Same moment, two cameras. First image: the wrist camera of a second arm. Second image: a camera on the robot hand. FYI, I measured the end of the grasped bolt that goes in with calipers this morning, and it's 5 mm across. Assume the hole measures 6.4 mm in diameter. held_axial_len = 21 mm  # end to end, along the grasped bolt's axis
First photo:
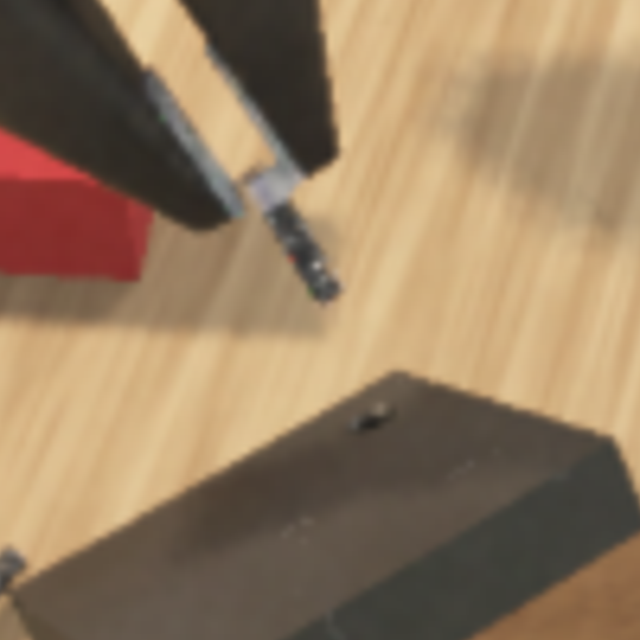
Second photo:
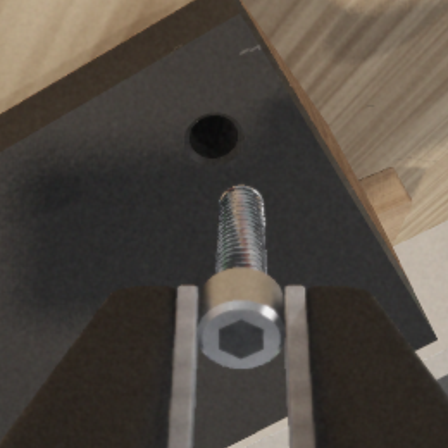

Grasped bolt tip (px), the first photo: (330, 297)
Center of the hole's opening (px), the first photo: (371, 419)
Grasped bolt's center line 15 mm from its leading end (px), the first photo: (276, 207)
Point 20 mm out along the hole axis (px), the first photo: (317, 294)
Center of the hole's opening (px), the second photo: (214, 139)
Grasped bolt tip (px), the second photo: (241, 203)
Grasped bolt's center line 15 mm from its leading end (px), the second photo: (241, 293)
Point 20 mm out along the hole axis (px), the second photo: (232, 227)
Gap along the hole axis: 18.4 mm
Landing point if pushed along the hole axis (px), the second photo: (223, 126)
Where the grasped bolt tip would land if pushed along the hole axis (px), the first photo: (379, 411)

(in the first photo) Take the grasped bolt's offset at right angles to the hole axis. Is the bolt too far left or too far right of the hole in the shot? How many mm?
Right, 1.5 mm

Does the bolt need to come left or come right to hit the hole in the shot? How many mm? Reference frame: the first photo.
Left, 1.5 mm

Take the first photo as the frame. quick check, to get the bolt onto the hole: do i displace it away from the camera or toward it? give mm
toward the camera, 1.7 mm

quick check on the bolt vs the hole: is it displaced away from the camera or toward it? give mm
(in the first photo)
away from the camera, 1.7 mm

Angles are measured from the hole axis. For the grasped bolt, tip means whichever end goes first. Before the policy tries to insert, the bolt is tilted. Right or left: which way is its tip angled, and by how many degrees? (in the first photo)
Right, 7 degrees

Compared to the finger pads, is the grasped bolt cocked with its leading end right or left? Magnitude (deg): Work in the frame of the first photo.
0°

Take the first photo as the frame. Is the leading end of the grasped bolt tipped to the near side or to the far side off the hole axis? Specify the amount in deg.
1° to the near side

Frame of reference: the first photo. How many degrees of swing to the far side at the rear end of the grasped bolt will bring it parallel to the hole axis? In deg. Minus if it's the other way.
-1
